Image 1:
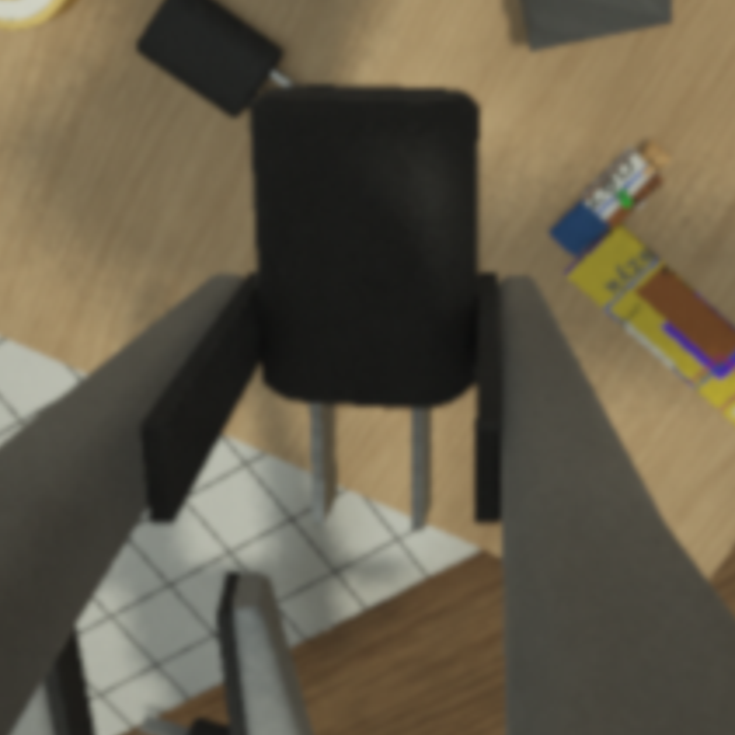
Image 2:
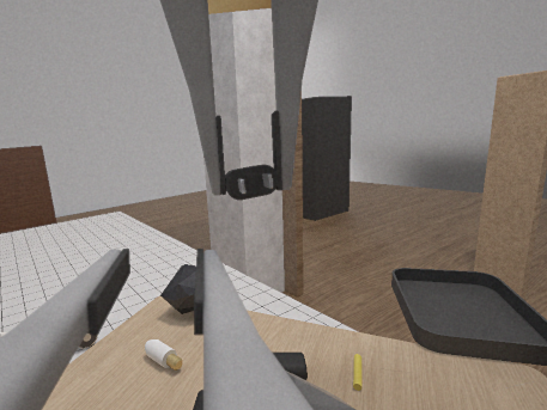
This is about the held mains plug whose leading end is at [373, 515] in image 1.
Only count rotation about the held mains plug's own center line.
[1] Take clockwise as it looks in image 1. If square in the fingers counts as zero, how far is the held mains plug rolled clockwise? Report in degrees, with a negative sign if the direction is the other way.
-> 6.8
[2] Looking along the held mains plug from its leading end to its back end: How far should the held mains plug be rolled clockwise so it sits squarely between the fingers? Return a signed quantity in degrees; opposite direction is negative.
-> 6.8
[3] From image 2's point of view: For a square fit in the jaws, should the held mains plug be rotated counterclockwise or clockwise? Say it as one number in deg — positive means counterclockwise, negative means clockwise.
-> -6.8
